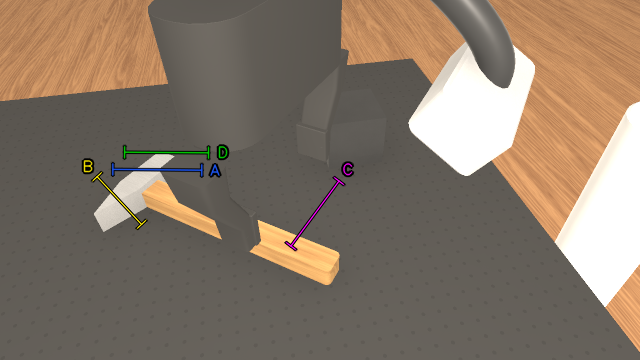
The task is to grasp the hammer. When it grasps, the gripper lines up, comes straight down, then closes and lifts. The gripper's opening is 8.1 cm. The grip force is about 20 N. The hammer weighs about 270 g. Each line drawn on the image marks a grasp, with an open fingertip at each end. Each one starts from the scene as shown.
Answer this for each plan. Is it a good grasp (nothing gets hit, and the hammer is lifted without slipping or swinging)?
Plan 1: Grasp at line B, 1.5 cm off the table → Yes
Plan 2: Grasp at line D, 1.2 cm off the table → No
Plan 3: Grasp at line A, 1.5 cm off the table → Yes
